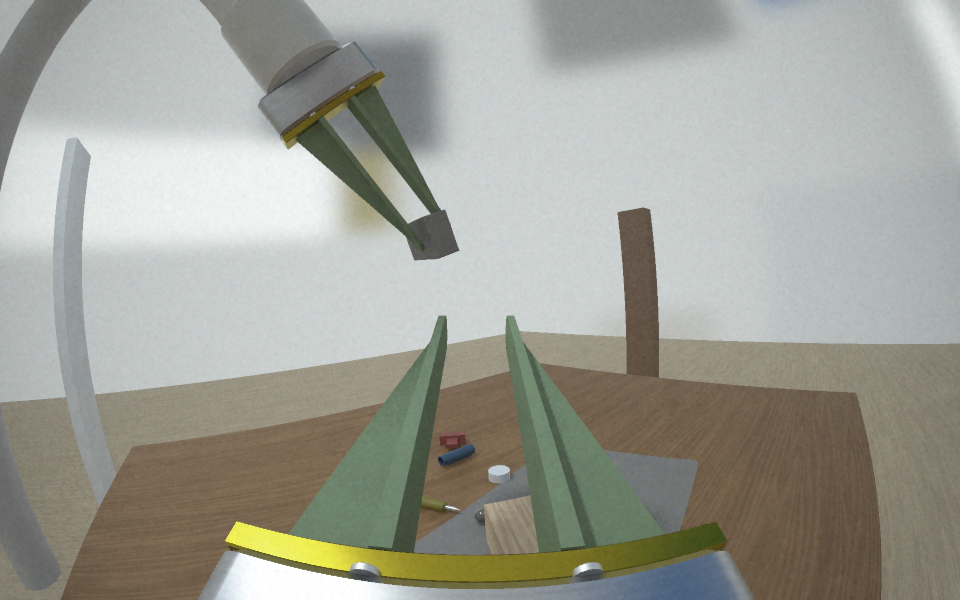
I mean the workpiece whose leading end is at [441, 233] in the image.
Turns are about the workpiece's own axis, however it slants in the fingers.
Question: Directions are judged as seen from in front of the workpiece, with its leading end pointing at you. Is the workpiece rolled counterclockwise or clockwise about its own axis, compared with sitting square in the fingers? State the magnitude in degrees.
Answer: Clockwise, 19.8°
